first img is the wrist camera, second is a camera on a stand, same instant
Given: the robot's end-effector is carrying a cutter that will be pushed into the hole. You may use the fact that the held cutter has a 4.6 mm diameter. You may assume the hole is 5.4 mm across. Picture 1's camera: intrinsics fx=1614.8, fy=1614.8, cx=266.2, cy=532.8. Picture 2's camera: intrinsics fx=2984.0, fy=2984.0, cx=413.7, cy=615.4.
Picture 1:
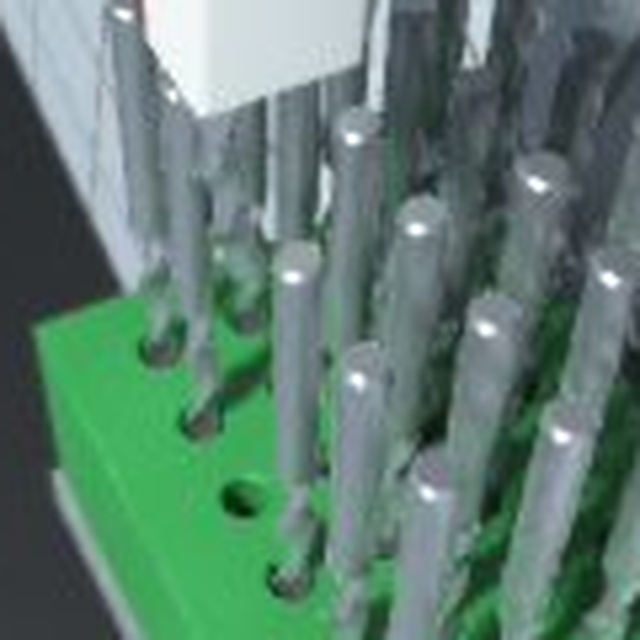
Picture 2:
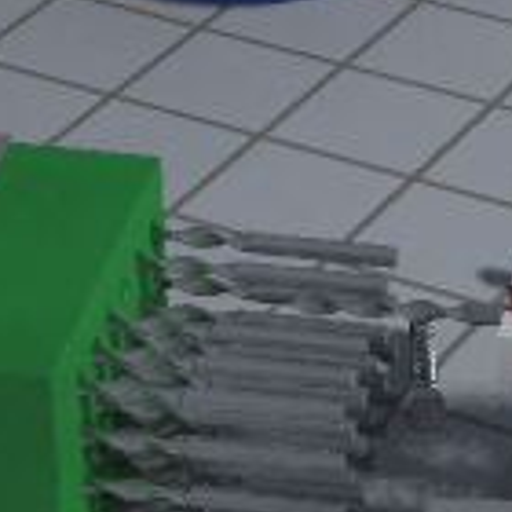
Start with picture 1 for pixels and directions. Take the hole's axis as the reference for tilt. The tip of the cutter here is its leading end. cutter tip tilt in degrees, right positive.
4

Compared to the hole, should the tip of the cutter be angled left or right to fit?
Left.

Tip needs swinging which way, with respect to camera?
Toward the camera.

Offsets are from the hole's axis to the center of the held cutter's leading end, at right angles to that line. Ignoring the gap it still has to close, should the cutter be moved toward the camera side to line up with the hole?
Yes

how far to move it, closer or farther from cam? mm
closer, 4.6 mm

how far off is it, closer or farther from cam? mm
farther, 4.6 mm
